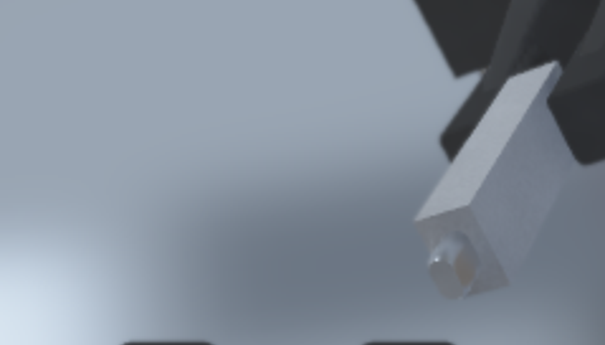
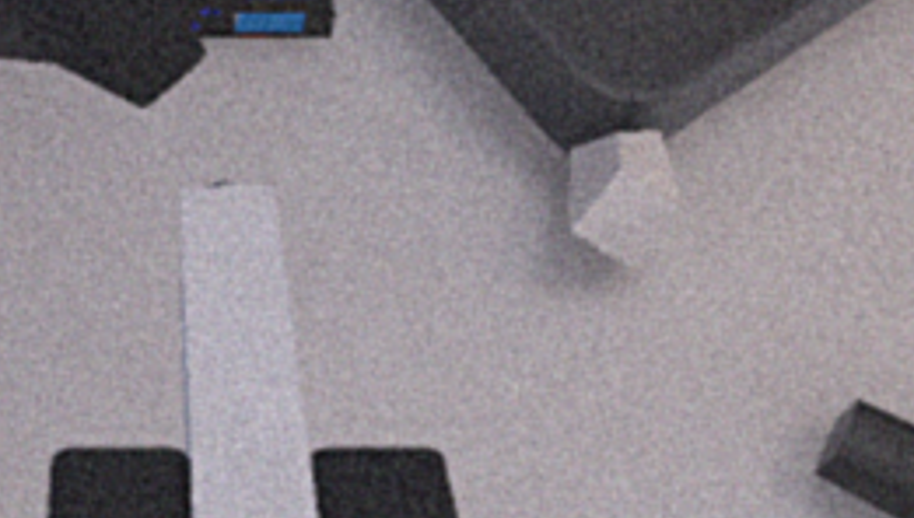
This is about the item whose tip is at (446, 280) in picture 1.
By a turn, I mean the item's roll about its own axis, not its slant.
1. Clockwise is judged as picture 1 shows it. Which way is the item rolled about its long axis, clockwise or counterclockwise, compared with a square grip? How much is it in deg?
0°
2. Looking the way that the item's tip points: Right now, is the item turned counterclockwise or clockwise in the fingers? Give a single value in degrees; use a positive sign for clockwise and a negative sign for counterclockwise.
0
